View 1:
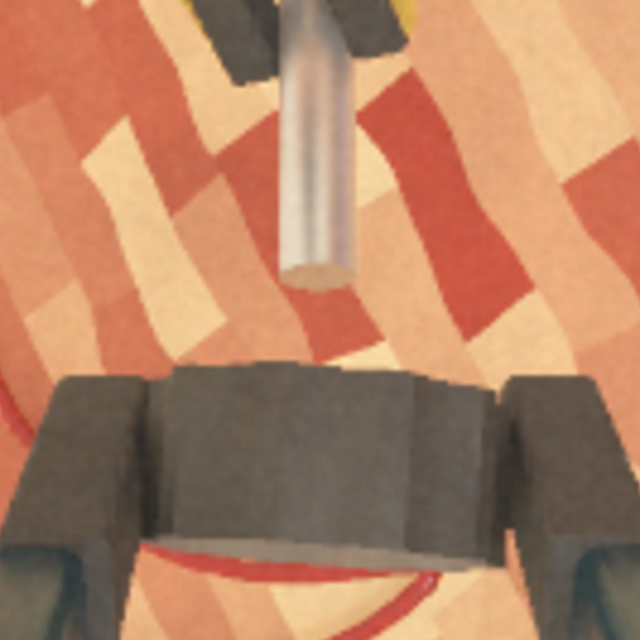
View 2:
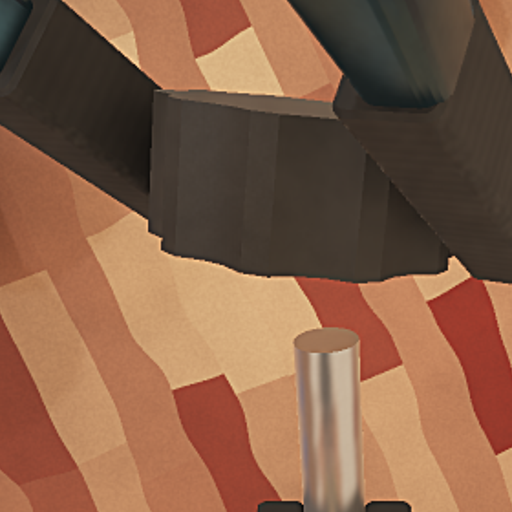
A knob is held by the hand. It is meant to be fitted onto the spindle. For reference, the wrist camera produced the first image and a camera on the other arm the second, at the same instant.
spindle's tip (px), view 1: [318, 276]
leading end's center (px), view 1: [332, 395]
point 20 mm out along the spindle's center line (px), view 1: [318, 475]
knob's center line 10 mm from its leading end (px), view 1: [325, 499]
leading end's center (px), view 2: [307, 241]
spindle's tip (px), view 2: [326, 339]
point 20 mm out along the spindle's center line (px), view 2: [317, 176]
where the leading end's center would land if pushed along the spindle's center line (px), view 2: [313, 339]
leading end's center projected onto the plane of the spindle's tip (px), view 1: [332, 274]

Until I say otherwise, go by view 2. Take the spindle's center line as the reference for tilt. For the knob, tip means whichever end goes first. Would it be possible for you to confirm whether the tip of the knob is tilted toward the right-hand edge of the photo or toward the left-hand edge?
It is tilted toward the left-hand edge.

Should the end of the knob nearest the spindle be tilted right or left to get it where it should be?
right

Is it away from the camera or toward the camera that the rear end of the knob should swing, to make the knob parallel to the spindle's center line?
toward

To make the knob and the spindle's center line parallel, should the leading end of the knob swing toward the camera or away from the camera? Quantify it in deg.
away, 3.5°

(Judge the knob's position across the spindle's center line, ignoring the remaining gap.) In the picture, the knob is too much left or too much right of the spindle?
Too much left

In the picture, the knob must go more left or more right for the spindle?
More right
